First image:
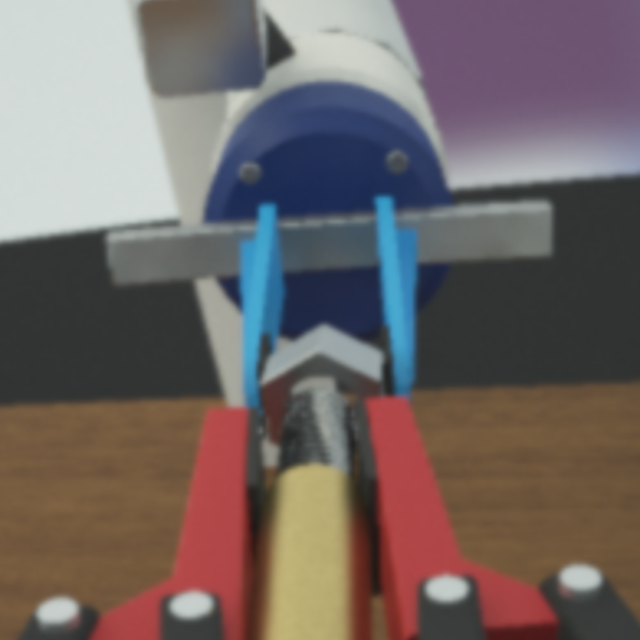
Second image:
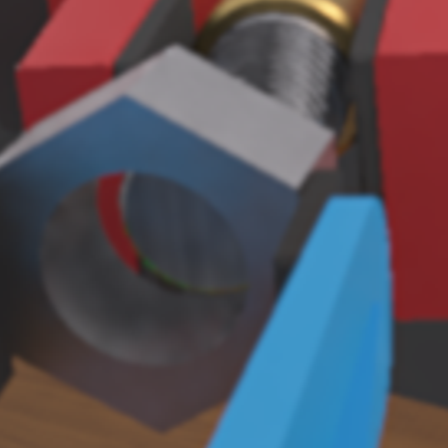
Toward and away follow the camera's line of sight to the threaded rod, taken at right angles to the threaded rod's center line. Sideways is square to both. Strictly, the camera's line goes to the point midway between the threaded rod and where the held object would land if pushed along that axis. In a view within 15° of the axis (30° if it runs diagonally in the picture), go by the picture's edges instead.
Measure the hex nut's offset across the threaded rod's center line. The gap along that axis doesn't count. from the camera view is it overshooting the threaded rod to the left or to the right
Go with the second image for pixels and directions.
to the left
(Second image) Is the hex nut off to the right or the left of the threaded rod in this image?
The left
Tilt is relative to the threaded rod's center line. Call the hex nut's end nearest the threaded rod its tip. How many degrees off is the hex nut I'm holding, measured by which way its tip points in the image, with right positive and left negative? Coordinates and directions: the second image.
4°
